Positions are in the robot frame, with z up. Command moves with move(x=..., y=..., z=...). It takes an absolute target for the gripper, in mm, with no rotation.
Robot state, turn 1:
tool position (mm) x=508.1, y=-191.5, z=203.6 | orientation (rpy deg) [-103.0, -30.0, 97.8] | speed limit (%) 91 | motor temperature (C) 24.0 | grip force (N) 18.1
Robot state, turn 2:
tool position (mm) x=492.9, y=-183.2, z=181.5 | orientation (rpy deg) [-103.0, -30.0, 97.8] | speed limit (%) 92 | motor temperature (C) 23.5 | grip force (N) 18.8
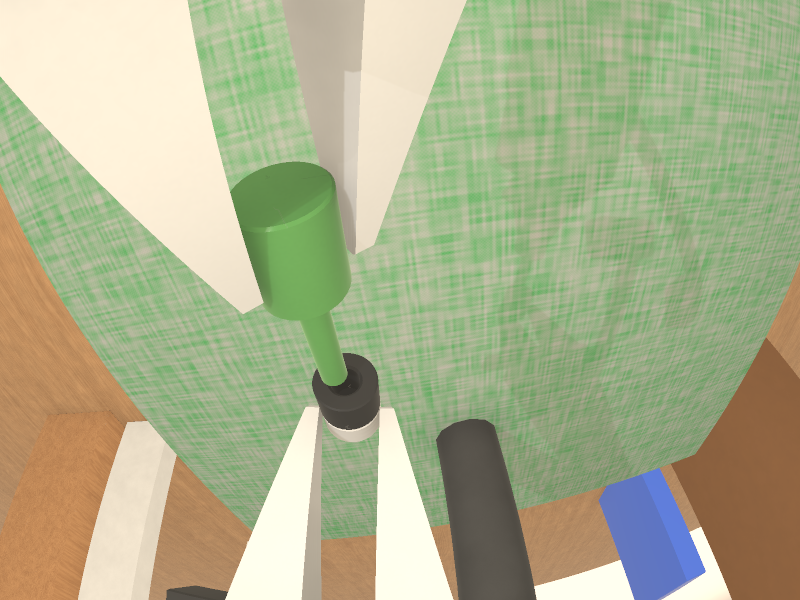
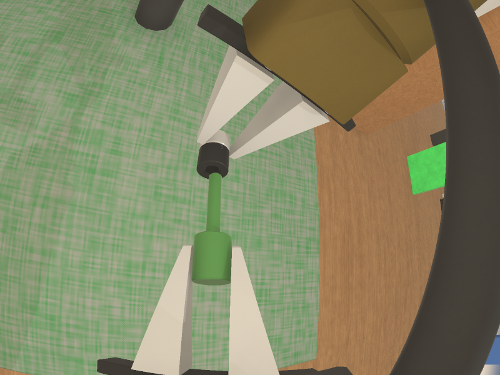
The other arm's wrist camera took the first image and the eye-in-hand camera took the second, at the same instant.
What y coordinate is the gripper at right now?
-183.2 mm
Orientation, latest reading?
[-103.0, -30.0, 97.8]
